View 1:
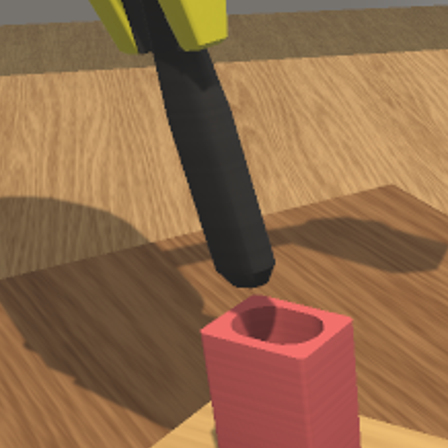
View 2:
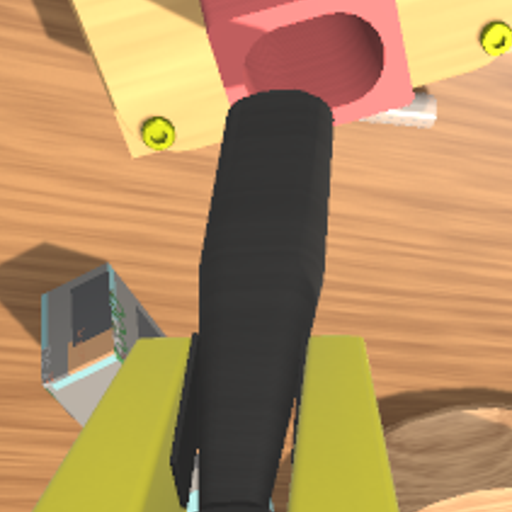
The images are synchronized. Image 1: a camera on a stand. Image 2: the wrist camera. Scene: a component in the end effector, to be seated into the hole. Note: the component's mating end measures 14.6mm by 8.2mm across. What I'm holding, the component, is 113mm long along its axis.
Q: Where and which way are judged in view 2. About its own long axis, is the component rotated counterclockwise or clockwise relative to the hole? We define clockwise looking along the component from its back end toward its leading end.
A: Clockwise
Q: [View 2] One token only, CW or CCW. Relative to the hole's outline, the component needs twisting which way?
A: CCW
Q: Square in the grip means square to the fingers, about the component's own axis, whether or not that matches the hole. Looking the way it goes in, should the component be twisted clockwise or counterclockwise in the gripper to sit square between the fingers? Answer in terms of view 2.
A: It should be twisted clockwise in the gripper.
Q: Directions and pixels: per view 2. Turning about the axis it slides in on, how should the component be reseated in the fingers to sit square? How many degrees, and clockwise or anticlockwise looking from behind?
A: 2 degrees clockwise
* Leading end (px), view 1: (250, 283)
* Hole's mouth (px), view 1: (277, 325)
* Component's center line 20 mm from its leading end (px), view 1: (223, 193)
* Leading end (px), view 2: (282, 106)
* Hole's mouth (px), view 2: (314, 66)
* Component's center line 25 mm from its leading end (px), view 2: (269, 214)
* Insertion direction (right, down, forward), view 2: [-0.22, -0.69, 0.69]
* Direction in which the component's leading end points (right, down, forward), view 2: [-0.01, -0.73, 0.68]
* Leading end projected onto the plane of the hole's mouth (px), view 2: (273, 76)
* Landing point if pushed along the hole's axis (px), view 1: (255, 318)
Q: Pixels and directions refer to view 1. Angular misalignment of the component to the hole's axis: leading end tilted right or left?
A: Right
